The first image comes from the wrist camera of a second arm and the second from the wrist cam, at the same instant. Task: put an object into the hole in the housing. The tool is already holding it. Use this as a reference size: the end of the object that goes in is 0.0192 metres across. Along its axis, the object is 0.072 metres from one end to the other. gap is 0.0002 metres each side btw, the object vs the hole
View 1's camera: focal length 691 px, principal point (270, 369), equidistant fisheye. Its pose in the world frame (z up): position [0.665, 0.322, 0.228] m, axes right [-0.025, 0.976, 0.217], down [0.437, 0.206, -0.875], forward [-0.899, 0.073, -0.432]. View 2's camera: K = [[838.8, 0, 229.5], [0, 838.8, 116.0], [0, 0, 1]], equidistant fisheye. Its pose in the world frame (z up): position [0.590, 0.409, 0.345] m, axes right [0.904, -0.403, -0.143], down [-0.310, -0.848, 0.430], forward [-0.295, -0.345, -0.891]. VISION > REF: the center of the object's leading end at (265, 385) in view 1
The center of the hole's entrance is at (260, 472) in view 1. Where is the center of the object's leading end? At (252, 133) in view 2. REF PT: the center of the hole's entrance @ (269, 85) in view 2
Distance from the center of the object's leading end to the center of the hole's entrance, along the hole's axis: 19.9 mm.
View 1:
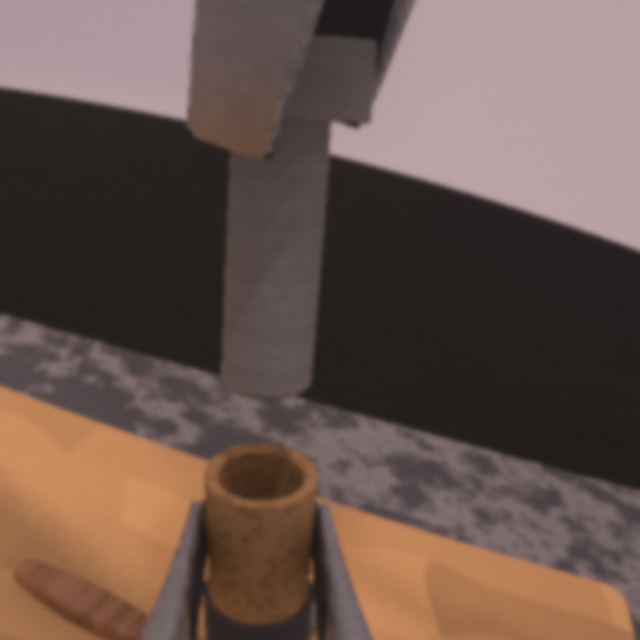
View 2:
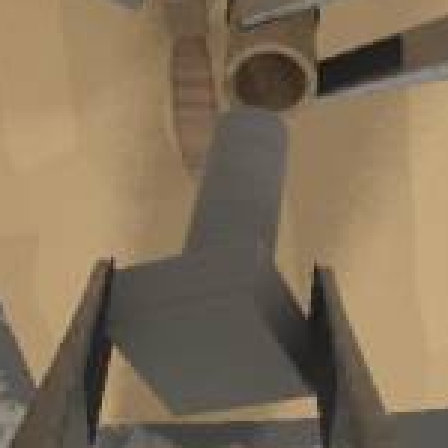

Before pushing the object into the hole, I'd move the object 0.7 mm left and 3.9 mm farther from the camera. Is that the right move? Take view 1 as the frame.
No. That move goes the wrong way. Tilt the object's rear end 3.6° closer to the camera, pivoting on its tip. Shift the object 0.7 mm left and 3.9 mm closer to the camera. Then push it straight in.
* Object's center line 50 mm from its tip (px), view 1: (280, 150)
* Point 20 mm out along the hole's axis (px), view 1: (262, 393)
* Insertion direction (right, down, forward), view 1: [-0.02, 0.90, 0.44]
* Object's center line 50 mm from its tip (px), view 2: (224, 279)
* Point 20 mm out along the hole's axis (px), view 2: (267, 130)
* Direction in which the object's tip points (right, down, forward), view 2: [0.13, -0.58, 0.80]
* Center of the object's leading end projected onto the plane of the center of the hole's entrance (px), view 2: (255, 88)
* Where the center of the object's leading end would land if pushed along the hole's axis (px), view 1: (263, 462)
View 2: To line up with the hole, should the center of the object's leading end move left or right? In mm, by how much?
Right, 3.8 mm
